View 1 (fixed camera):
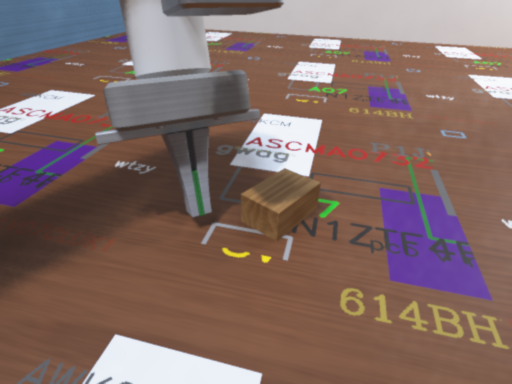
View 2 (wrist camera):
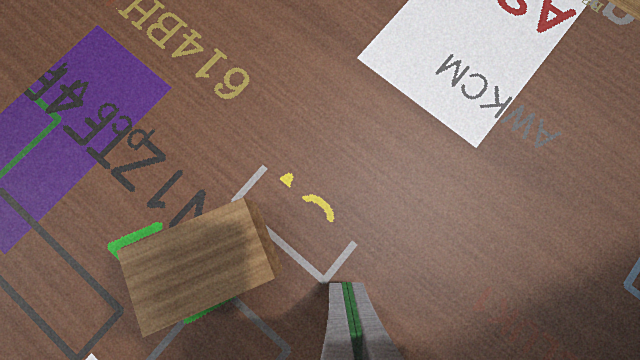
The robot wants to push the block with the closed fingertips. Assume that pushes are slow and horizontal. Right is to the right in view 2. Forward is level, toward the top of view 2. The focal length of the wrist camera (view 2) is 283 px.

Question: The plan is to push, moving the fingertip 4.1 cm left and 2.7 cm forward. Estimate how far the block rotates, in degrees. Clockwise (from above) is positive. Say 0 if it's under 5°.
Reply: -24

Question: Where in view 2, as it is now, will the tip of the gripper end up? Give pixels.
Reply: [245, 231]

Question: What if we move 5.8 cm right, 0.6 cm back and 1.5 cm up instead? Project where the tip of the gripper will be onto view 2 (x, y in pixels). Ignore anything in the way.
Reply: [523, 331]
